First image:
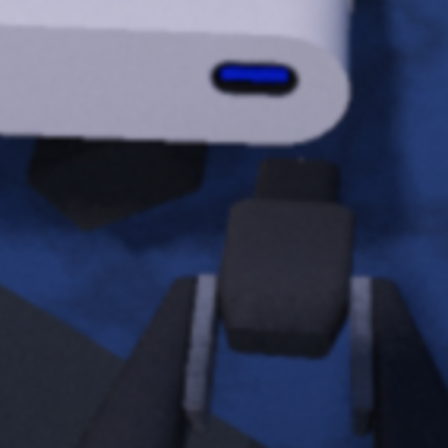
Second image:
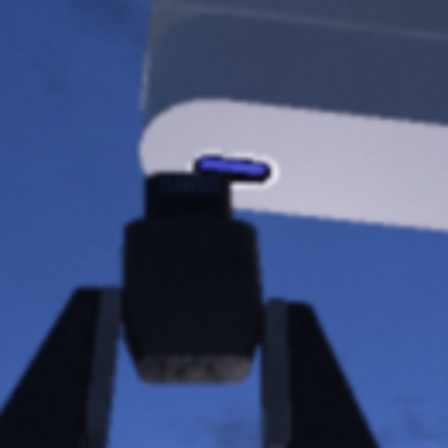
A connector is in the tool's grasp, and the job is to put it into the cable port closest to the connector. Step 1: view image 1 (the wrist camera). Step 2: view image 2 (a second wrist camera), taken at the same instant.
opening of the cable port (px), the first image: [254, 79]
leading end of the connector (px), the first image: [300, 170]
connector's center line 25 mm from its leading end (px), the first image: [281, 314]
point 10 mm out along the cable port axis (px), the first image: [250, 127]
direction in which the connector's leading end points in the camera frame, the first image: [0.10, -0.80, 0.59]
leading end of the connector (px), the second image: [187, 184]
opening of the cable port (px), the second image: [232, 170]
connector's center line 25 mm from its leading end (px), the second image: [193, 339]
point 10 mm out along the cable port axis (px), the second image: [232, 220]
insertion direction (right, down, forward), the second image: [0.03, -0.79, 0.61]
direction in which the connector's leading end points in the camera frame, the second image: [-0.04, -0.79, 0.61]
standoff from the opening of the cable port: 10.8 mm
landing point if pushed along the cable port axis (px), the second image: [190, 128]
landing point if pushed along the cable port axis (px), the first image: [302, 117]
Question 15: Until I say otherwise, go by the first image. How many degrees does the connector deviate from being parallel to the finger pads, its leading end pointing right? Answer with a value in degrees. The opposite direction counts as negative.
4
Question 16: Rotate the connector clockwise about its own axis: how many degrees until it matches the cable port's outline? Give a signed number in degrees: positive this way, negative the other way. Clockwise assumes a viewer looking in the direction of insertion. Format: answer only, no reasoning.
3
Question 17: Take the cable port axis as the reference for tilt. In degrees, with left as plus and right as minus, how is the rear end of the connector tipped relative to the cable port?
+4°
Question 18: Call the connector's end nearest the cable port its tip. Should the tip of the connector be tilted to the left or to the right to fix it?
The tip should be tilted to the left.
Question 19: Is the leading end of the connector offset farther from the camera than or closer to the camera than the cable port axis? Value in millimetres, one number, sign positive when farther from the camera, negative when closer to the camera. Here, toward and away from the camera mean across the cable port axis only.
7.0
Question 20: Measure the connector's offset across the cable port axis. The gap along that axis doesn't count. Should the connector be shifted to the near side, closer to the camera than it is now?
Yes
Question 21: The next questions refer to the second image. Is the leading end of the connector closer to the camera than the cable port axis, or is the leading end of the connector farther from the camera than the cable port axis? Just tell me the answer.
closer
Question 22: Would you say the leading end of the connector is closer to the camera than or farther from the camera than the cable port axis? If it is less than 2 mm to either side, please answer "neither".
closer
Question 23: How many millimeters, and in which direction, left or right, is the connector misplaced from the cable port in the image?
6.3 mm, left
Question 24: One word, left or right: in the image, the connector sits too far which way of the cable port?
left
